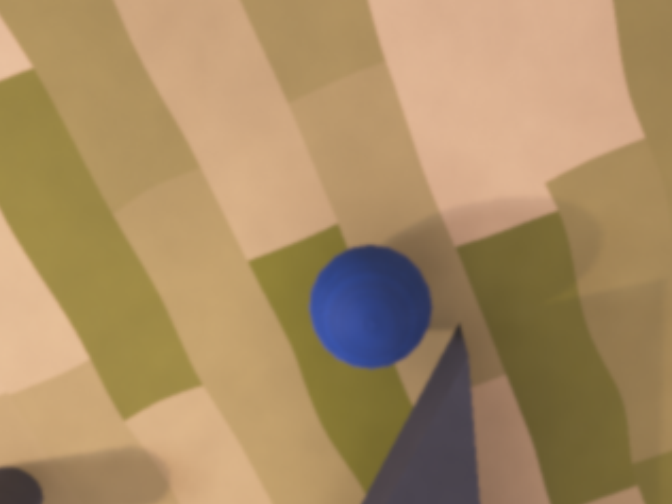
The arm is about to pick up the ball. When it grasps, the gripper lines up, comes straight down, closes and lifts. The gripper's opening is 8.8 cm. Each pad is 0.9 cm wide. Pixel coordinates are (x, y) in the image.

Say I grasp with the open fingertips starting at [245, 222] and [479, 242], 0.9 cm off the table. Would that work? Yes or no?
No
